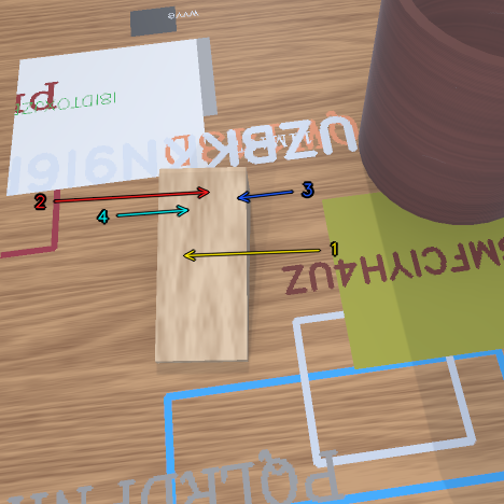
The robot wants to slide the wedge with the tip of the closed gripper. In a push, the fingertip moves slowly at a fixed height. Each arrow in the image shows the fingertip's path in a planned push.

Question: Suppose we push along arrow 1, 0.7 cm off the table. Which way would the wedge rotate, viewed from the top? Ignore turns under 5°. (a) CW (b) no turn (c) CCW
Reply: a
